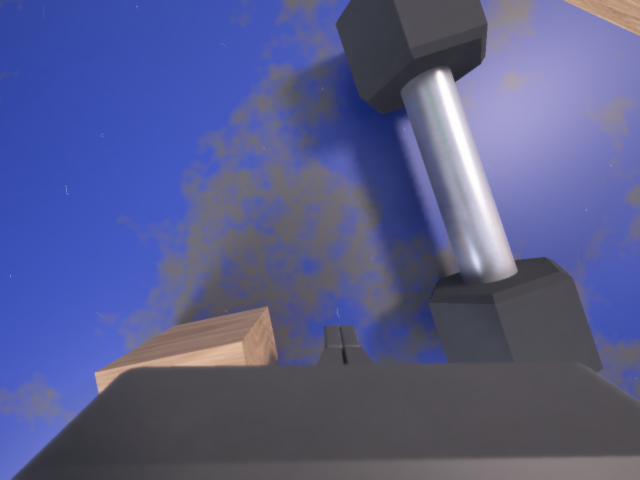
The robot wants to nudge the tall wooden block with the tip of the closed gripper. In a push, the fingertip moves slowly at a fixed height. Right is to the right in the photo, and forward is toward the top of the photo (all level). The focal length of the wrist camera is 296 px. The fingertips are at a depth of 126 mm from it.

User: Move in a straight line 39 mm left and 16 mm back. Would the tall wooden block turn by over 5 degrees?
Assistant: Yes.

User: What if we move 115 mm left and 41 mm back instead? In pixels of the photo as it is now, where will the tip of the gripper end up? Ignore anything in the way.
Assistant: (63, 447)
